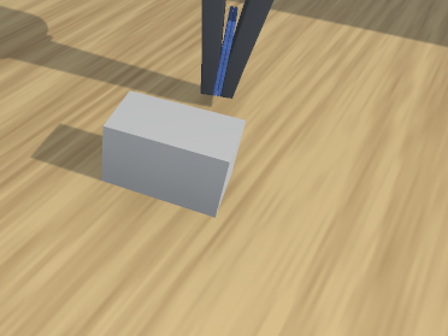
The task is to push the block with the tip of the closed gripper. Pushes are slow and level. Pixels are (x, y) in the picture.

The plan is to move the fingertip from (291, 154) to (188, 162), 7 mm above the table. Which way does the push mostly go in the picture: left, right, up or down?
left

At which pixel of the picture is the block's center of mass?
(170, 151)

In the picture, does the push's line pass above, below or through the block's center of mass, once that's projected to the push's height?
Through it

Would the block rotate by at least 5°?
No
